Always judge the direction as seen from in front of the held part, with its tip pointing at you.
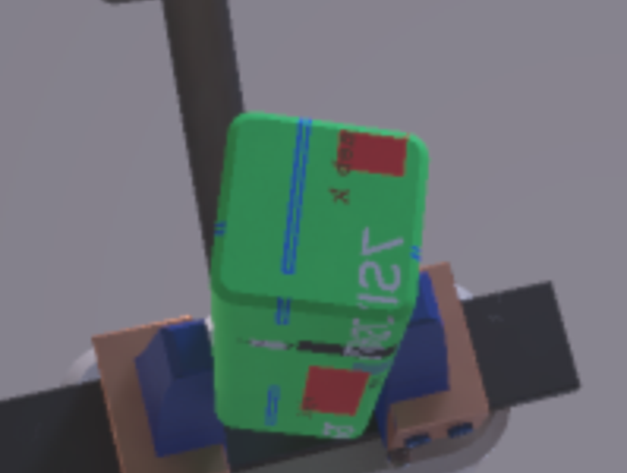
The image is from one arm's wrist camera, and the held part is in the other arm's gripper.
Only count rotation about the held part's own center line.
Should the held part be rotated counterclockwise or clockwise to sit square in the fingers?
counterclockwise
